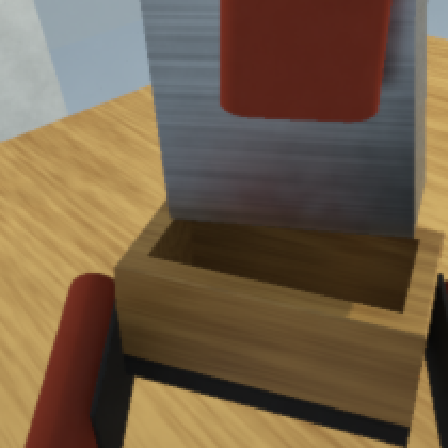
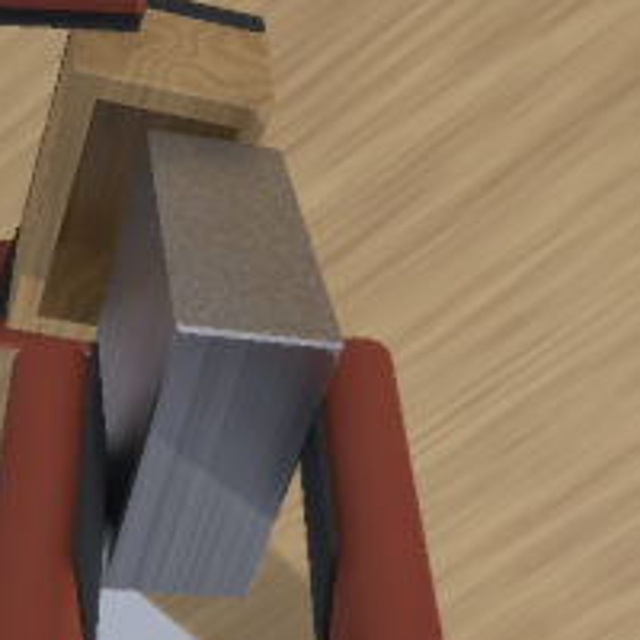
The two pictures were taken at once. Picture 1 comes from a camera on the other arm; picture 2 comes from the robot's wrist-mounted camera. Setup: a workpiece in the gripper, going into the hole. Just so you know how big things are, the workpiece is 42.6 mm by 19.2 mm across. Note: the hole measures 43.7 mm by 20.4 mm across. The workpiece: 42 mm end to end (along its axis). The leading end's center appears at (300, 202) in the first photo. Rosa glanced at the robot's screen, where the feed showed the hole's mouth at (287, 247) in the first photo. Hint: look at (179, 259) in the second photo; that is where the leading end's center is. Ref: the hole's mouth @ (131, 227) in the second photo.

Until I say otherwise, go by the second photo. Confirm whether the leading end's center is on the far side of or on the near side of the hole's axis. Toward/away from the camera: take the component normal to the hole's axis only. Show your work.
The second photo: leading end at (179, 259), hole at (131, 227)
The first photo: leading end at (300, 202), hole at (287, 247)
Let g be the gap along the axis, d the offset away from the second photo's camera, and s the offset to the right in the second photo
s ≈ 7.2 mm
In the second photo it looks 4.4 mm out along the axis: 0.67 g + 0.74 d - 0.02 s = 4.4
In the first photo it looks 1.9 mm across the axis (right is positive): 1.0 d = 1.9
Solving: g = 4.7 mm, d = 1.9 mm
Answer: Far side
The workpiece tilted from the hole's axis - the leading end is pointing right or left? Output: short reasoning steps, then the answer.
Leading end at (179, 259)
30 mm back along its center line: (203, 405)
If it were straight, that would be at (181, 423)
The difference has a component of 20.7 px right
At about 7.94 px/mm, that's 20.7 / 7.94 = 2.6 mm
Its tail end leans asin(2.6 / 30) = 5° that way, so its leading end points left
Answer: Left
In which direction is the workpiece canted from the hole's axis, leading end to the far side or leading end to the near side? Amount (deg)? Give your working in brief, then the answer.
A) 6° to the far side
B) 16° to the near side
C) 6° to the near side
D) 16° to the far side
Leading end at (179, 259)
30 mm back along its center line: (203, 405)
If it were straight, that would be at (181, 423)
The difference has a component of 16.7 px to the near side
At about 5.18 px/mm, that's 16.7 / 5.18 = 3.2 mm
Its tail end leans asin(3.2 / 30) = 6° that way, so its leading end points to the far side
Answer: A
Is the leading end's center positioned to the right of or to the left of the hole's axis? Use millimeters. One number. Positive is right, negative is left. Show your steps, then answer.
Leading end at (179, 259), hole at (131, 227)
Gap along the axis ≈ 4.7 mm
Pushed straight in, it lands at (178, 237)
Its miss has a component of 48.0 px right
Scale that way ≈ 6.69 px/mm
Offset = 48.0 / 6.69 = 7.2 mm
Answer: +7.2
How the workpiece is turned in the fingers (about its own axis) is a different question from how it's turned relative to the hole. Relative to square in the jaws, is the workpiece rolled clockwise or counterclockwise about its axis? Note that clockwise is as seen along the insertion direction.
Clockwise
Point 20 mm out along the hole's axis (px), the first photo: (292, 148)
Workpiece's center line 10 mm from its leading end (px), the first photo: (297, 152)
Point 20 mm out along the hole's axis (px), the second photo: (127, 327)
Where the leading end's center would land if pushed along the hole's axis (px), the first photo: (298, 224)
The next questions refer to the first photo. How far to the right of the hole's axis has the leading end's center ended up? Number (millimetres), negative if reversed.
+1.8
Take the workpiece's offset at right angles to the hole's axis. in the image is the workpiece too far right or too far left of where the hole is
too far right
